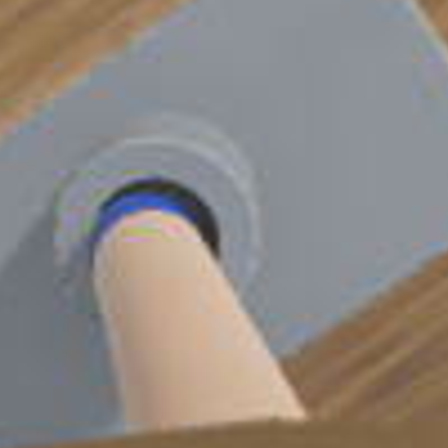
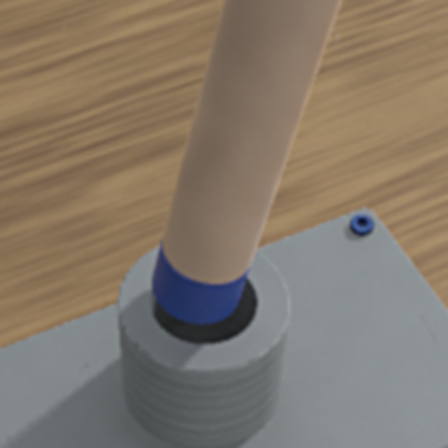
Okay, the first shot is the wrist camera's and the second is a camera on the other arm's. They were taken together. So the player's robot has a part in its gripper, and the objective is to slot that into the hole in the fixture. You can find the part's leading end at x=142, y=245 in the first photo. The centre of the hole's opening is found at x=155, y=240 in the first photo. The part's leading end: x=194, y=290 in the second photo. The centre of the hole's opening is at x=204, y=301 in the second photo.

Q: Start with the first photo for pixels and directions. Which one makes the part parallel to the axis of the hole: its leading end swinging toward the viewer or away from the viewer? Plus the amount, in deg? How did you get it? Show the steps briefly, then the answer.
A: Leading end at x=142, y=245
50 mm back along its center line: x=180, y=340
If it were straight, that would be at x=109, y=349
The difference has a component of 26.7 px toward the viewer
At about 7.47 px/mm, that's 26.7 / 7.47 = 3.6 mm
Its tail end leans asin(3.6 / 50) = 4° that way, so its leading end points away from the viewer
Final answer: toward, 4°

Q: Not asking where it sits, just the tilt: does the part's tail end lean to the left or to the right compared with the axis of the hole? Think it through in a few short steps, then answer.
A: Leading end at x=142, y=245
50 mm back along its center line: x=180, y=340
If it were straight, that would be at x=109, y=349
The difference has a component of 65.0 px to the right
At about 7.83 px/mm, that's 65.0 / 7.83 = 8.3 mm
Its tail end leans asin(8.3 / 50) = 10° that way, so its leading end points to the left
Final answer: right

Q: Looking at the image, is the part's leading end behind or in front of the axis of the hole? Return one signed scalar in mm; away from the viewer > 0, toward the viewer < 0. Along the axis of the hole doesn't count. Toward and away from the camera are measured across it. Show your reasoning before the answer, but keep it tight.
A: The first photo: leading end at x=142, y=245, hole at x=155, y=240
The second photo: leading end at x=194, y=290, hole at x=204, y=301
Let g be the gap along the axis, d the offset away from the first photo's camera, and s the offset to the right in the first photo
s ≈ -1.9 mm
In the first photo it looks 1.4 mm out along the axis: 0.27 g + 0.96 d + 0.02 s = 1.4
In the second photo it looks 2.1 mm out along the axis: 0.63 g - 0.71 d - 0.32 s = 2.1
Solving: g = 3.1 mm, d = 0.6 mm
Final answer: 0.6

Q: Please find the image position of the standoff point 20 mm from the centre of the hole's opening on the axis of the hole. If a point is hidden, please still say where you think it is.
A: x=145, y=275

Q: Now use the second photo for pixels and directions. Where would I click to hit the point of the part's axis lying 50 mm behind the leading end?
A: x=249, y=108

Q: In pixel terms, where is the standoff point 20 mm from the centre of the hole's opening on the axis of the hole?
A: x=205, y=234

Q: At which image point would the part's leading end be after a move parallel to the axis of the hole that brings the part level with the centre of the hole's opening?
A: x=194, y=300

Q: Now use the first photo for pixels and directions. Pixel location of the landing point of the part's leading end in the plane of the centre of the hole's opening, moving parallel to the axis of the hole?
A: x=143, y=241

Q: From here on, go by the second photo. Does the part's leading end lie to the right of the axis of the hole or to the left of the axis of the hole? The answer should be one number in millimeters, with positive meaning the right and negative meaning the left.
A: -1.9

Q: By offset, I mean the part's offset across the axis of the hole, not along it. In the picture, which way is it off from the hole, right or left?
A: left
